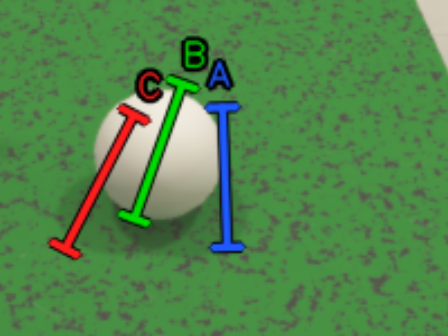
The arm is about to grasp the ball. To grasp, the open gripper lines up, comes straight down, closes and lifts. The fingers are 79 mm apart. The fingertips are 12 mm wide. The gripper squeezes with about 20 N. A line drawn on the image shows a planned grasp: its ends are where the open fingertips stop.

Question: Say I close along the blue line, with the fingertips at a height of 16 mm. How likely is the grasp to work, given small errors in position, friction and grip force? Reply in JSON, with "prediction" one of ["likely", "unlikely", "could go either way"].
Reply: {"prediction": "unlikely"}
